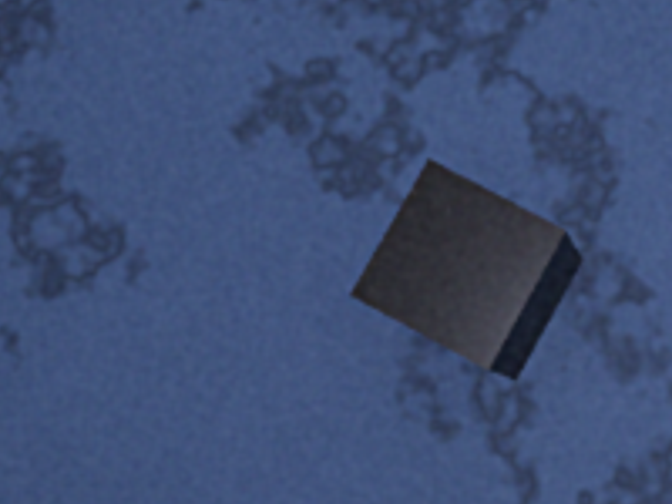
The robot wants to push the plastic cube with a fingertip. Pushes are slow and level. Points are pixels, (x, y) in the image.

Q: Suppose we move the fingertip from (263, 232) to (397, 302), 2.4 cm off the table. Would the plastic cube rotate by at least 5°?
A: Yes
